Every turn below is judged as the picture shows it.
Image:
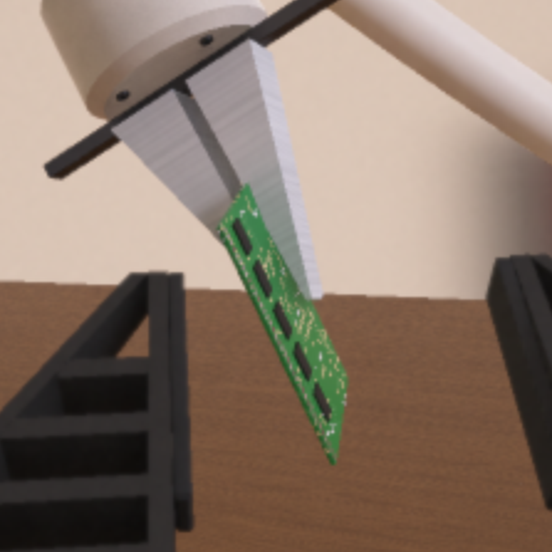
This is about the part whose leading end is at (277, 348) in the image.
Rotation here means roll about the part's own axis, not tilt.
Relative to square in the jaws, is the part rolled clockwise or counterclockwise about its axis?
clockwise
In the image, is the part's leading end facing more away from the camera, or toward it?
toward
